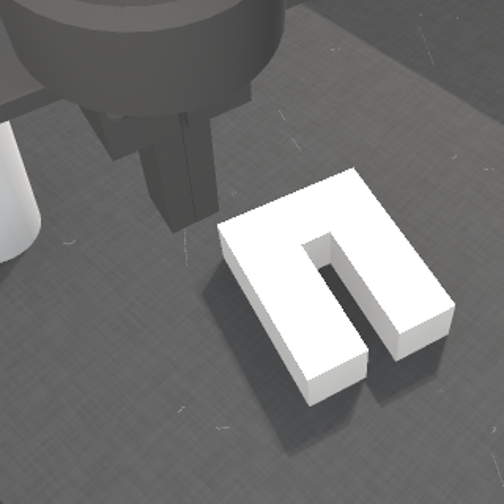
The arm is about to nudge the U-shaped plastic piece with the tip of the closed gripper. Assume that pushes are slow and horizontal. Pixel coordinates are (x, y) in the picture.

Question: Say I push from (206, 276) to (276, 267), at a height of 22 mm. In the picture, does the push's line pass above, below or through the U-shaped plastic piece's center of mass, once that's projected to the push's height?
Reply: Through it

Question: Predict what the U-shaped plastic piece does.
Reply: It slides along with almost no turn.
